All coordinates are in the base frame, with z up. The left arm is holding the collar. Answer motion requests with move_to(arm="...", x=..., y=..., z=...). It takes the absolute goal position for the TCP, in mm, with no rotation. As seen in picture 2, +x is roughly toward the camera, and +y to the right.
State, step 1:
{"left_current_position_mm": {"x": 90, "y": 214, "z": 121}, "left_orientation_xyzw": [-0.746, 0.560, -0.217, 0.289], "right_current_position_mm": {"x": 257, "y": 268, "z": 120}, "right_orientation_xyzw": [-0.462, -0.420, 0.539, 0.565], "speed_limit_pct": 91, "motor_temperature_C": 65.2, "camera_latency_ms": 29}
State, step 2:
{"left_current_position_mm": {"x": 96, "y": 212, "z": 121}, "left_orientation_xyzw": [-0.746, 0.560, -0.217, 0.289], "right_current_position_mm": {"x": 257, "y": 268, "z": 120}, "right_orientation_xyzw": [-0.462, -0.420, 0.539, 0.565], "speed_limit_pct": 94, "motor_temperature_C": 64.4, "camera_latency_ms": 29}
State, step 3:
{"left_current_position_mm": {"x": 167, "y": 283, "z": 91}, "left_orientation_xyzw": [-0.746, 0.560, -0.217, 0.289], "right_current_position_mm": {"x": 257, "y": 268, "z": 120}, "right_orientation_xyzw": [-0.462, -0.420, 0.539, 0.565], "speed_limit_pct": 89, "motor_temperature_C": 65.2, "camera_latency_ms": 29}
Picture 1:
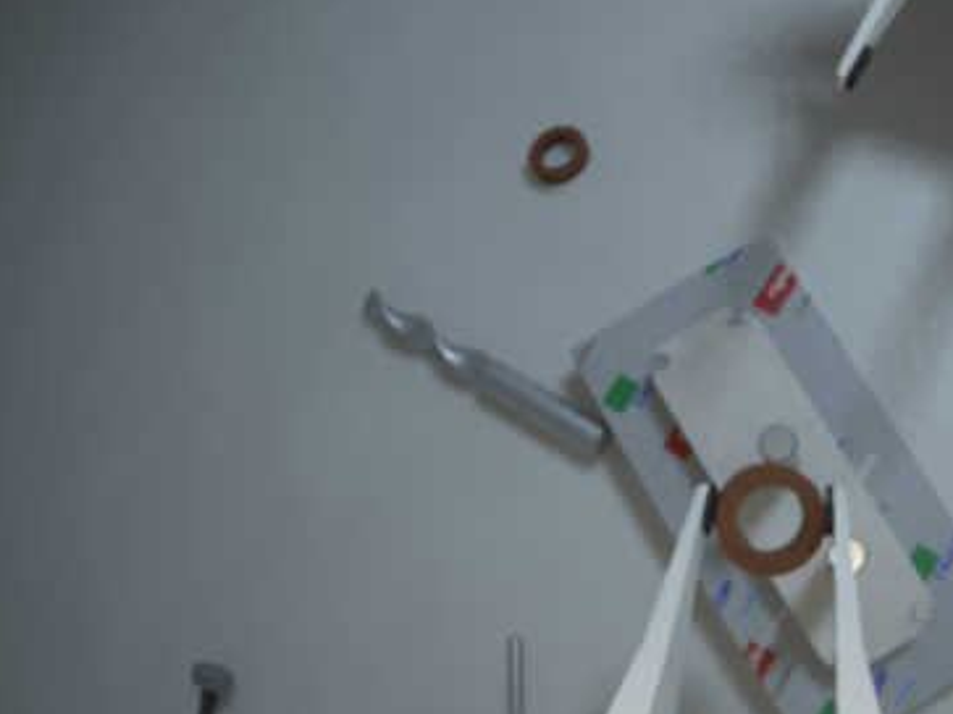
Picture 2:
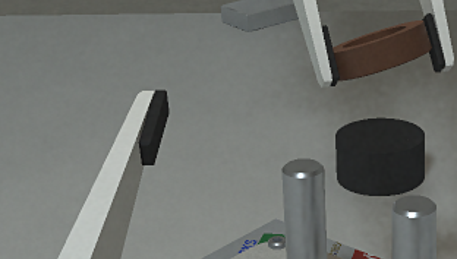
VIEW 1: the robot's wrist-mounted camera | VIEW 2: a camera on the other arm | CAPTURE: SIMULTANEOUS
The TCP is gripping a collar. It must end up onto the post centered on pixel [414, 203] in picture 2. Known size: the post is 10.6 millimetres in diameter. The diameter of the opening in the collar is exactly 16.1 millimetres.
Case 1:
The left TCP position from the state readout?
{"x": 167, "y": 283, "z": 91}
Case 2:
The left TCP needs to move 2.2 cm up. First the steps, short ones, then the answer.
Now at {"x": 167, "y": 283, "z": 91}
Move by {"x": 0, "y": 0, "z": 22}
x: 167 + 0 = 167
y: 283 + 0 = 283
z: 91 + 22 = 113
So: move_to(arm="left", x=167, y=283, z=113)
